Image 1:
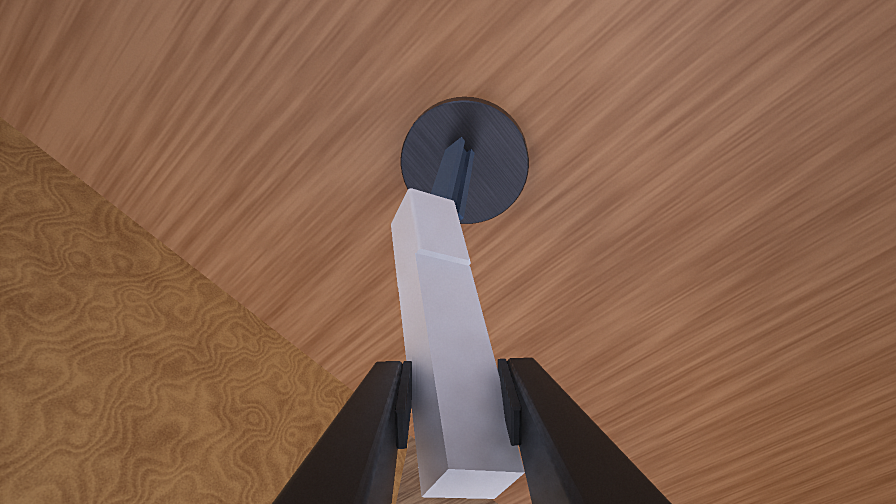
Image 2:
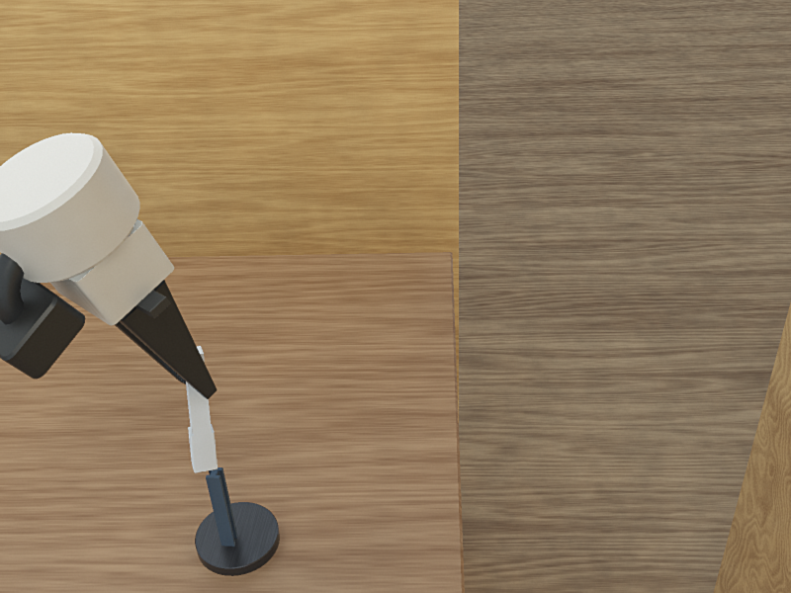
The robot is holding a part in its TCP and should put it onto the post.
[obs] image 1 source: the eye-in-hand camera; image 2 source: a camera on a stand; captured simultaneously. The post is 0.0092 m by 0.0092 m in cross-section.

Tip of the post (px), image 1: (443, 216)
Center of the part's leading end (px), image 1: (422, 213)
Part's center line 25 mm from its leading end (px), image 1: (433, 275)
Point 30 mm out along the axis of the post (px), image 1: (431, 264)
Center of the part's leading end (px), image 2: (204, 466)
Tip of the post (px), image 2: (214, 471)
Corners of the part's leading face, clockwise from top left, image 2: (191, 463), (214, 459), (217, 469), (194, 473)
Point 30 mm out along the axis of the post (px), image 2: (206, 438)
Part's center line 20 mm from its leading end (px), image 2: (201, 437)
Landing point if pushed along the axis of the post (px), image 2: (208, 482)
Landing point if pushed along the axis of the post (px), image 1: (429, 193)
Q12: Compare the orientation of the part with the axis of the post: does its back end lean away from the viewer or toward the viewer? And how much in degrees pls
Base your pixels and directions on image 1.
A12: 10 degrees away
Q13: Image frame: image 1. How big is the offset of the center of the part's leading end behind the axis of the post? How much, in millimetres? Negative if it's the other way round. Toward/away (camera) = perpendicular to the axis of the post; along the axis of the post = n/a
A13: -6
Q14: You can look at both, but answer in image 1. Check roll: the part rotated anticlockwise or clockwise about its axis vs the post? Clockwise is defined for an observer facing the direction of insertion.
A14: Anticlockwise
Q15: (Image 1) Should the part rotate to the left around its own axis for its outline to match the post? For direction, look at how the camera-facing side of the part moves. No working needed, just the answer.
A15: No
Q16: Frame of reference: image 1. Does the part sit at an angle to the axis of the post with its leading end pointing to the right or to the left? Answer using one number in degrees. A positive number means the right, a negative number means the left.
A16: -18
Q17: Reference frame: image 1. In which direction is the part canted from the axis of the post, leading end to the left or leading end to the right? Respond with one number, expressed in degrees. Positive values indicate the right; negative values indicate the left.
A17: -18
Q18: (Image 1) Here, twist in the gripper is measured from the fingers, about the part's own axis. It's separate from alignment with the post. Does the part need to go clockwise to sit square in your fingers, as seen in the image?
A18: No
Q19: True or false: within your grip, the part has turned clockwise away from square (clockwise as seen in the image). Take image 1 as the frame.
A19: True
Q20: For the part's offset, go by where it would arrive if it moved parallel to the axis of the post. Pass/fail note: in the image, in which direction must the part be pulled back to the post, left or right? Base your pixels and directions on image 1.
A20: Right
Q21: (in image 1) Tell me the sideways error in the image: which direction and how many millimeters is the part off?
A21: Left, 6 mm
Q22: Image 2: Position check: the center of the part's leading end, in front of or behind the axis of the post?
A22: In front
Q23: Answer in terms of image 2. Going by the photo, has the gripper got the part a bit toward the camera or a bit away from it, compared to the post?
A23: A bit toward the camera, 7 mm.
